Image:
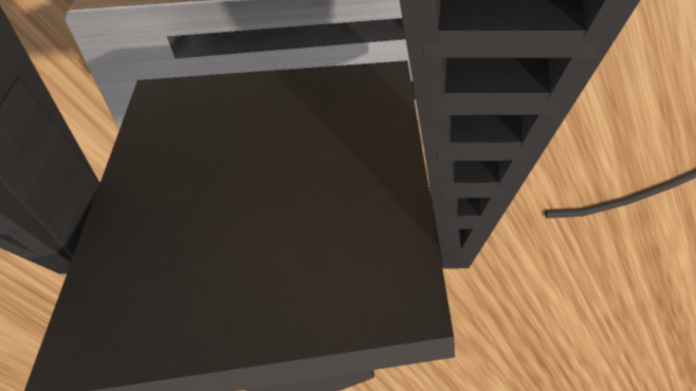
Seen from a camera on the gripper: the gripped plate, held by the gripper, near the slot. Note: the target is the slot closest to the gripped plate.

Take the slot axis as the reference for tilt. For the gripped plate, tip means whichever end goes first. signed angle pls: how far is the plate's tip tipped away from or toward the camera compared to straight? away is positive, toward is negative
-2°
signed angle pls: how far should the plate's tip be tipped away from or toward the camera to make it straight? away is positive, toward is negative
+2°
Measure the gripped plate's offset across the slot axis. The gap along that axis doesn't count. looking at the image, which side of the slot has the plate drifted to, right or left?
left
